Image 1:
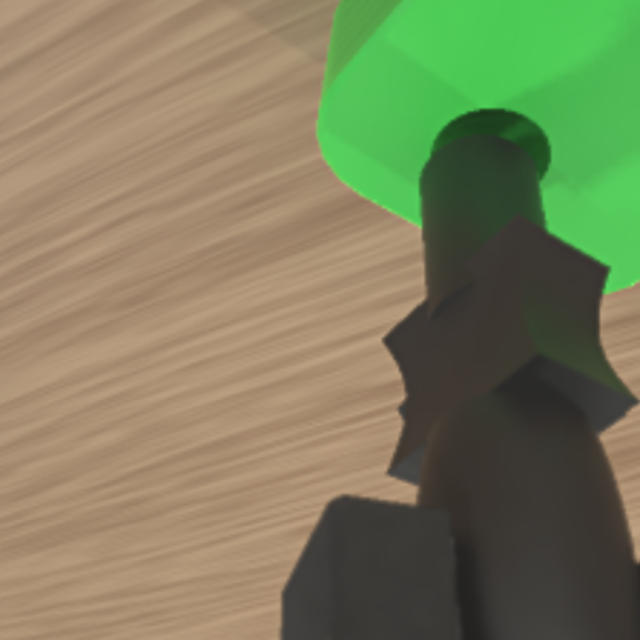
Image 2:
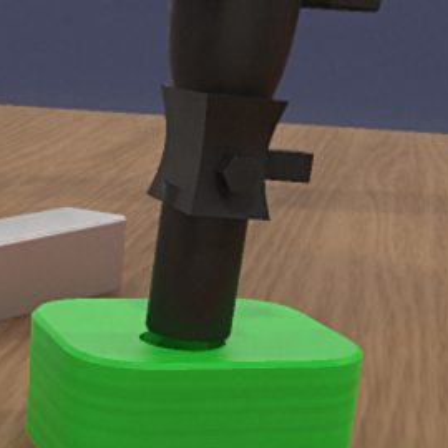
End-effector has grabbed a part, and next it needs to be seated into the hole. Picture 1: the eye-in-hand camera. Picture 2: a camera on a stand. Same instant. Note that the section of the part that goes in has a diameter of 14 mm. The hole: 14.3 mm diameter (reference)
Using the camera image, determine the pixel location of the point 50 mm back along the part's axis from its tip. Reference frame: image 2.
x=234, y=8
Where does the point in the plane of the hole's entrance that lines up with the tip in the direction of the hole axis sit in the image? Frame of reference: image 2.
x=186, y=343
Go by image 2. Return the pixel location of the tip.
x=187, y=332
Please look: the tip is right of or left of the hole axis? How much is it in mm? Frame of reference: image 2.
Right, 0.7 mm
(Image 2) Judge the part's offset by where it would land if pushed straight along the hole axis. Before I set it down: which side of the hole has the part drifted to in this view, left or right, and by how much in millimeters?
Right, 0.7 millimeters
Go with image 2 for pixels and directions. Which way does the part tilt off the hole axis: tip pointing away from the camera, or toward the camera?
Toward
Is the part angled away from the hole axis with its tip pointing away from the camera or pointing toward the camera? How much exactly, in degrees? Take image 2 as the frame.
Toward, 2°
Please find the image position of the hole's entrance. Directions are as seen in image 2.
x=182, y=339
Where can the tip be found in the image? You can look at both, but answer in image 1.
x=478, y=177
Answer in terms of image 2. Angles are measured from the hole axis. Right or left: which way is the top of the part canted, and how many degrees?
Right, 3 degrees
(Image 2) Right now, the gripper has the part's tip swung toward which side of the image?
Left
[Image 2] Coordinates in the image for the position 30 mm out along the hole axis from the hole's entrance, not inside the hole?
x=199, y=154
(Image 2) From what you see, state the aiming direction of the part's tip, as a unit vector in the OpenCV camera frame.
[-0.09, 0.94, 0.33]
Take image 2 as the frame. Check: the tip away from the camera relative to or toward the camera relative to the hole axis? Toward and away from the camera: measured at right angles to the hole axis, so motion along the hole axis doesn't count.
Toward
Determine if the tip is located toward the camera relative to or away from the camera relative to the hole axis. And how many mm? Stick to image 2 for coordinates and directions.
Toward, 2.2 mm
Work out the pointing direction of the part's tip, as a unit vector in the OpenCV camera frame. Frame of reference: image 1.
[-0.10, -0.79, 0.61]
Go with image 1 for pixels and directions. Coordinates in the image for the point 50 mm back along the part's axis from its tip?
x=523, y=550
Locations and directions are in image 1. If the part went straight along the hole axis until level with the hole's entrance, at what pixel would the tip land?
x=477, y=168
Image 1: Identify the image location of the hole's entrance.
x=491, y=156
